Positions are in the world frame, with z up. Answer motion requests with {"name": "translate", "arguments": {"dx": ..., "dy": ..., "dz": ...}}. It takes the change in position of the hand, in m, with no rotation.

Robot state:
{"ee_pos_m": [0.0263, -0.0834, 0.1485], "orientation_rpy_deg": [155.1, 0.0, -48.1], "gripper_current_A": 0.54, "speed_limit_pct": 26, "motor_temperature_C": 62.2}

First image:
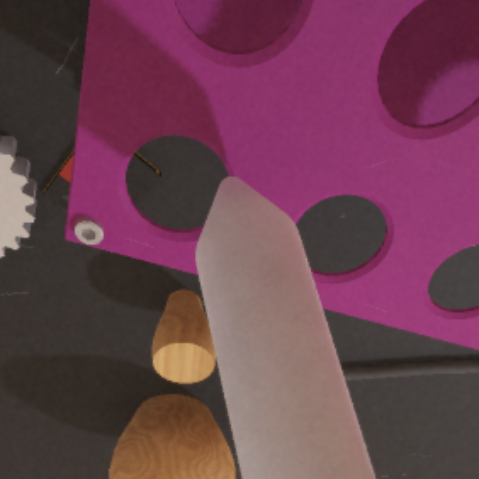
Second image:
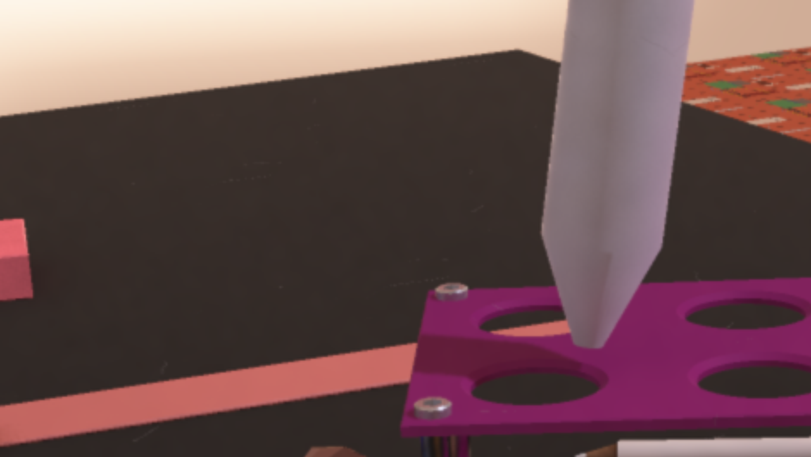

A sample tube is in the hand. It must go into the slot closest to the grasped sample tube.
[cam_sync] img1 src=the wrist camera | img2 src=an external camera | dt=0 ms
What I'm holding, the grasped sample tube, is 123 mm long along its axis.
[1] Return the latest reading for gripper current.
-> 0.54 A
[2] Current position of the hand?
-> [0.0263, -0.0834, 0.1485]
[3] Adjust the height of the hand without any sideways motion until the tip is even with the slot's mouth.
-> {"name": "translate", "arguments": {"dx": 0.0000, "dy": 0.0000, "dz": -0.0044}}
